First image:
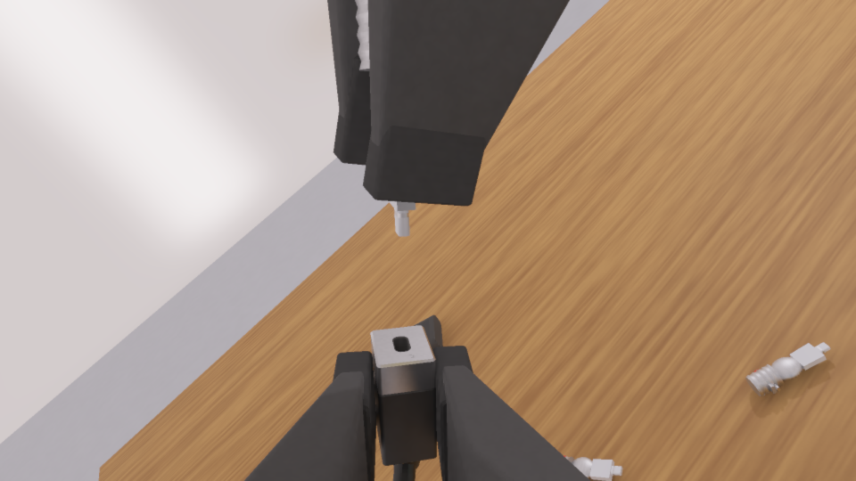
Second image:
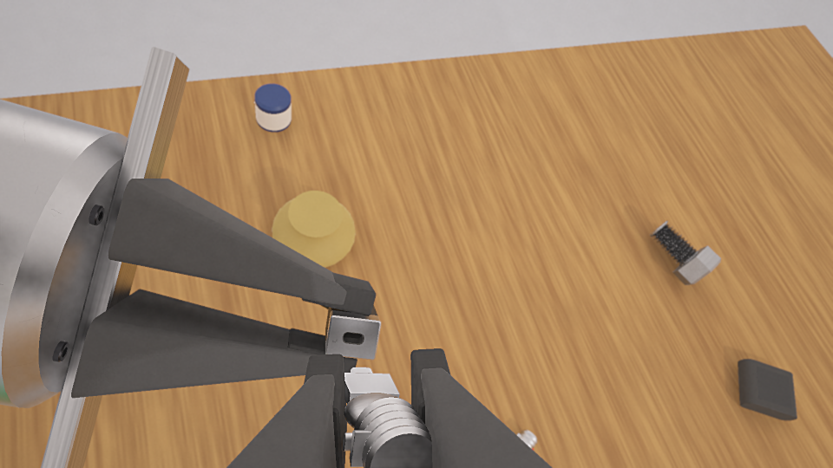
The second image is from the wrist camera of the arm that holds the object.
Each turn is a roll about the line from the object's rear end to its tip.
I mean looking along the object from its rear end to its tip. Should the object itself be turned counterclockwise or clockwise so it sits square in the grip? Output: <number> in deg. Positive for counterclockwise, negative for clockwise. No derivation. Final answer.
9
